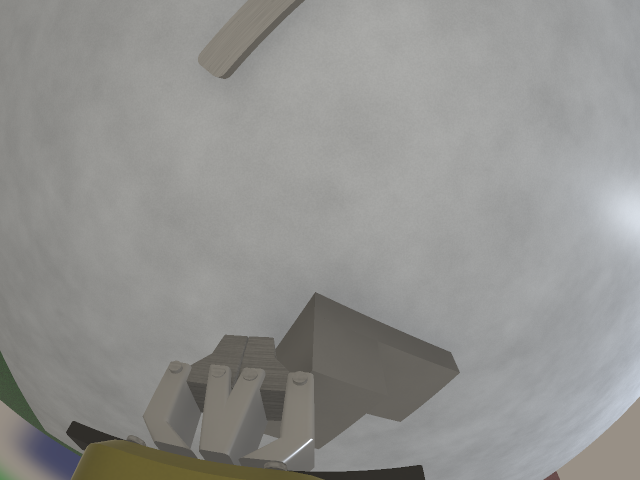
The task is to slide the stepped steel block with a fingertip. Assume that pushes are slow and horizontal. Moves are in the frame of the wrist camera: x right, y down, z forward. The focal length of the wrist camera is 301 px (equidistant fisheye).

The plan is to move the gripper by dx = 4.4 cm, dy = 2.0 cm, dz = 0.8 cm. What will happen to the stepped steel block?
It slides, and turns clockwise by about 35° (seen from above).
